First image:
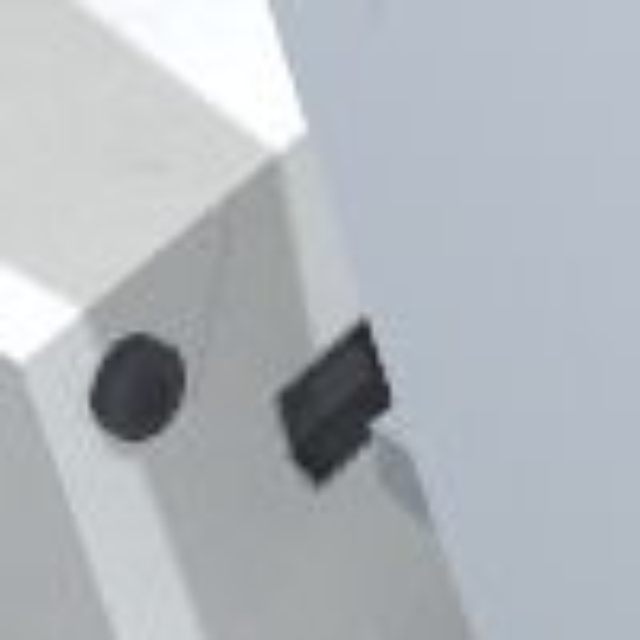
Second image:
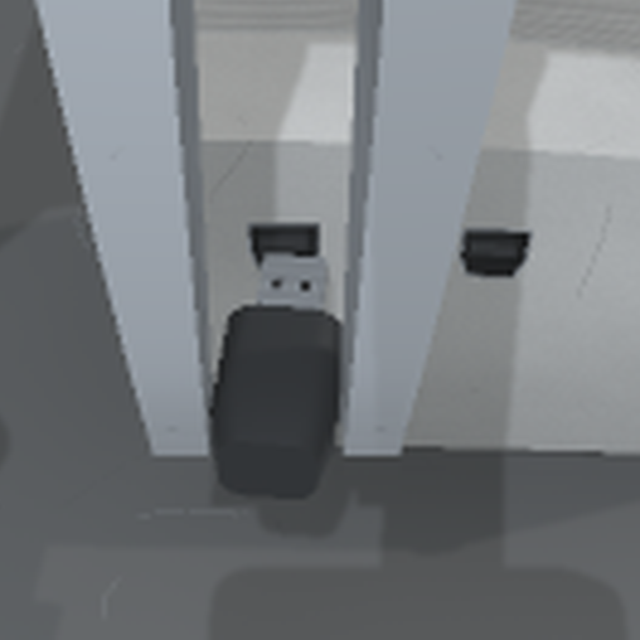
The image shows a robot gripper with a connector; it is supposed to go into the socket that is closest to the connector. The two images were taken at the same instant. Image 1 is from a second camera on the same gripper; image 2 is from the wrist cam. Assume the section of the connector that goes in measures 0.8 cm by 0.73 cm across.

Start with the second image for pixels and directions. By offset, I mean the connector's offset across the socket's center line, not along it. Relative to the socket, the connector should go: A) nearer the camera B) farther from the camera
A
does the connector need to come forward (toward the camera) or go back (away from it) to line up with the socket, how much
forward, 0.8 mm
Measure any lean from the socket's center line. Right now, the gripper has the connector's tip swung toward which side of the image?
Right
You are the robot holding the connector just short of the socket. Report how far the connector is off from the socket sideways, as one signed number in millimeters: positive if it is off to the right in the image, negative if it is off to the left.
+1.6 mm
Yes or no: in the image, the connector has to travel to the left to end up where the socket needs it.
Yes
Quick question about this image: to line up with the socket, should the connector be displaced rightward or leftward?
It should be displaced leftward.
